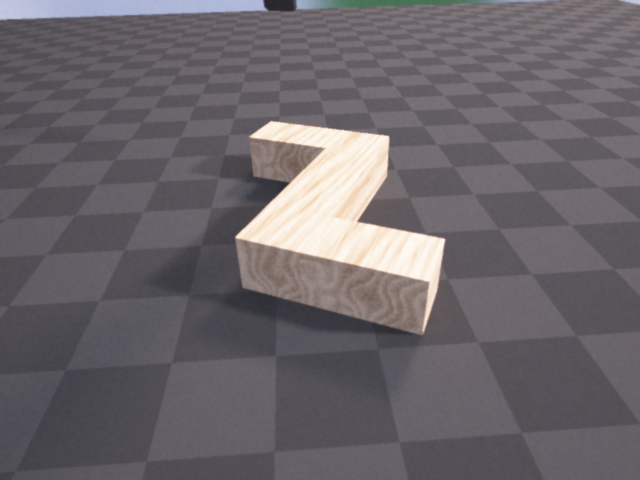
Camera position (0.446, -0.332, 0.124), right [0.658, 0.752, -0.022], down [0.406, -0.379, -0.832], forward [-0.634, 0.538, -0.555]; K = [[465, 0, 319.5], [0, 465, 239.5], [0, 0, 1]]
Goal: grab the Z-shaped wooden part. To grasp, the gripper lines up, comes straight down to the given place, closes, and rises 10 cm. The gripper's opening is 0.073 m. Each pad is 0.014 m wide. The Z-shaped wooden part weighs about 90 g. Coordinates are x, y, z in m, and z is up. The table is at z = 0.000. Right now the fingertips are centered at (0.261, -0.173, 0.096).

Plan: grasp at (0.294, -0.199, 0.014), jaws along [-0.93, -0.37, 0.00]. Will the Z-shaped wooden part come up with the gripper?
Yes
